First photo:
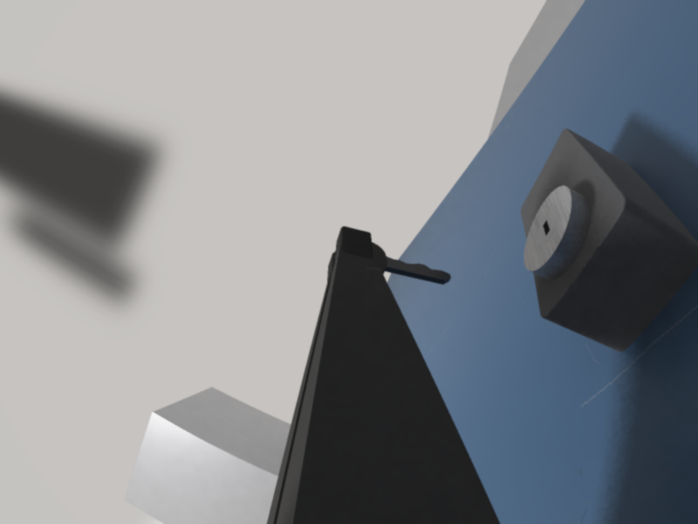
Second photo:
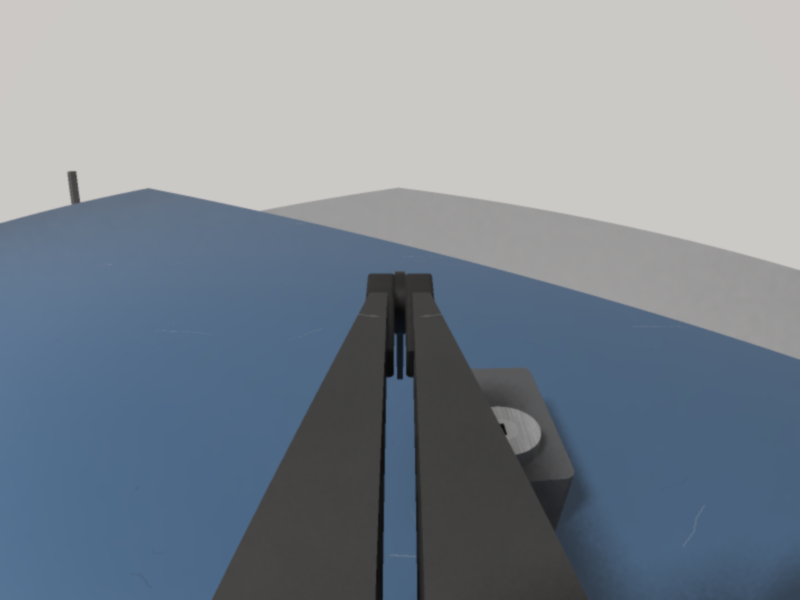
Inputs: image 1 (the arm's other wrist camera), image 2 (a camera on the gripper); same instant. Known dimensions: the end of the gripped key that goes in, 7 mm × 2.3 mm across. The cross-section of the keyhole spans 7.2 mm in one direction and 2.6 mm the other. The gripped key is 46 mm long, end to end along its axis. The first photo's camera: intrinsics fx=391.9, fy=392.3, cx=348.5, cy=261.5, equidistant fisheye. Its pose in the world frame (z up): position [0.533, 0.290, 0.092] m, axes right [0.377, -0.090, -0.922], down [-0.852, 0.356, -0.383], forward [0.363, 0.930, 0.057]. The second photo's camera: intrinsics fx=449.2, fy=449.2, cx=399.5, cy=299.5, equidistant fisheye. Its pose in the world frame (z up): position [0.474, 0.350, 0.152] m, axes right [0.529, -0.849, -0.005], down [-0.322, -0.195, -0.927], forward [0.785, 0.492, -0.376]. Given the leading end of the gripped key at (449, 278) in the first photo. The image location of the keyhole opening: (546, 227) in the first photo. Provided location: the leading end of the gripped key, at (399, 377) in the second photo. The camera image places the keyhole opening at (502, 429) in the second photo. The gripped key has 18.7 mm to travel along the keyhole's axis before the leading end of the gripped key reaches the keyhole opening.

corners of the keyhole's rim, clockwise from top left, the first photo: (546, 219), (550, 230), (546, 236), (542, 225)
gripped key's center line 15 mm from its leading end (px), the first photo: (414, 269)
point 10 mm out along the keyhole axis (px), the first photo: (520, 215)
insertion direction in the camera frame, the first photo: [0.92, 0.38, -0.06]
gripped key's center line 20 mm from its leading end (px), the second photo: (399, 339)
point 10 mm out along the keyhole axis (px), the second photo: (505, 408)
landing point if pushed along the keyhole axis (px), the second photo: (400, 417)
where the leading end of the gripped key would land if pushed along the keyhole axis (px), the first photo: (491, 295)

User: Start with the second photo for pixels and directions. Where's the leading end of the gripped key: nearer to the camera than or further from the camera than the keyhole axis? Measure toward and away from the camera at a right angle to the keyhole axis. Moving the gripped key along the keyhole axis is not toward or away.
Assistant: further

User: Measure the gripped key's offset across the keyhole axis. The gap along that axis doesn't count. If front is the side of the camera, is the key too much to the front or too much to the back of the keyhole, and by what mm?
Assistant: Too much to the back, 4.0 mm.

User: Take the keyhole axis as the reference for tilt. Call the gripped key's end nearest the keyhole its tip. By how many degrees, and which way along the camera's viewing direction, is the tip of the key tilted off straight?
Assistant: 16° away from the camera

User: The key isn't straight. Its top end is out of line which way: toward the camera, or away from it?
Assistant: toward

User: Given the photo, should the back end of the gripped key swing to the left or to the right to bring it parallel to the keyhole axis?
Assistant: left

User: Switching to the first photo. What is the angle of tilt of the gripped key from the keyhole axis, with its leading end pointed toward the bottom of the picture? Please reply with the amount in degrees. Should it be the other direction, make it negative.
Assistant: -7
